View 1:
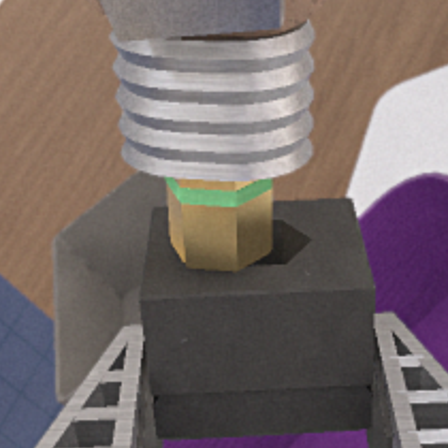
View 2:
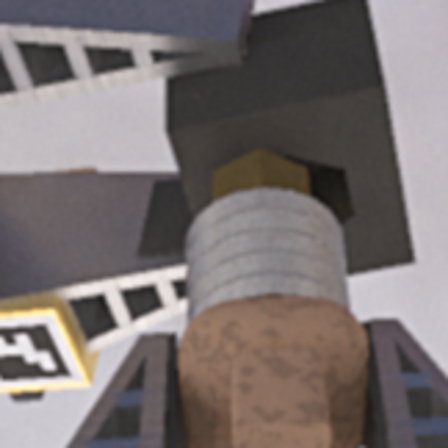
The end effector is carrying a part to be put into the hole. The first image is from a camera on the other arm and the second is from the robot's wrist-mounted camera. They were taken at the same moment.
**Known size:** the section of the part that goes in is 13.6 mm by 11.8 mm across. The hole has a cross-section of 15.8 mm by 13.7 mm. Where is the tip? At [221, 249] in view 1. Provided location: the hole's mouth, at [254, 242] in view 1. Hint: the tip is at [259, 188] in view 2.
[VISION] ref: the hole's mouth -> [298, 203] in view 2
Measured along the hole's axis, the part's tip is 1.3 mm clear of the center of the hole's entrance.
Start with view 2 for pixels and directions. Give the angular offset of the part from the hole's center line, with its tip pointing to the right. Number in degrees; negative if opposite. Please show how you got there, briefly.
Tip at [259, 188]
30 mm back along its center line: [271, 364]
If it were straight, that would be at [274, 358]
The difference has a component of 3.7 px to the left
At about 8.94 px/mm, that's 3.7 / 8.94 = 0.4 mm
Its back end leans asin(0.4 / 30) = 1° that way, so its tip points to the right
Answer: 1

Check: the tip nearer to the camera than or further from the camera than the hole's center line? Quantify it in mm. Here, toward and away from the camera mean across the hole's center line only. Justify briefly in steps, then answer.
View 2: tip at [259, 188], hole at [298, 203]
View 1: tip at [221, 249], hole at [254, 242]
Let g be the gap along the axis, d the offset away from view 2's camera, and s the offset to the right in view 2
s ≈ -4.7 mm
In view 2 it looks -2.3 mm out along the axis: 0.63 g + 0.77 d + 0.02 s = -2.3
In view 1 it looks -0.7 mm out along the axis: 0.9 g - 0.06 d + 0.44 s = -0.7
Solving: g = 1.3 mm, d = -3.9 mm
Answer: nearer, 3.9 mm

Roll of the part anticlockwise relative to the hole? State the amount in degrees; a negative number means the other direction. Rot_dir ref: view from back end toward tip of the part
-12

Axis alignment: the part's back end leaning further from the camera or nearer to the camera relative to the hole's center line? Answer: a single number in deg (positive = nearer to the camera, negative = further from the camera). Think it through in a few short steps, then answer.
If it were straight, the part would be seen about 39° from end-on
It's seen about 40° from end-on
Its back end leans 40 - 39 = 1° further from the camera, so its tip points nearer to the camera
Answer: -1
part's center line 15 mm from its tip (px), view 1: [216, 140]
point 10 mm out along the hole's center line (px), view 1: [251, 173]
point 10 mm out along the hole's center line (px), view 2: [304, 254]
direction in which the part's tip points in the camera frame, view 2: [-0.06, -0.77, 0.63]
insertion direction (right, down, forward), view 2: [-0.07, -0.75, 0.66]
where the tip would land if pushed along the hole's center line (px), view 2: [259, 182]
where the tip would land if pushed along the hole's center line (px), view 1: [221, 258]

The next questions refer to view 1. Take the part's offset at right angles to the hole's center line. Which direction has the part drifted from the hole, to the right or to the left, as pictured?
It has drifted to the left.
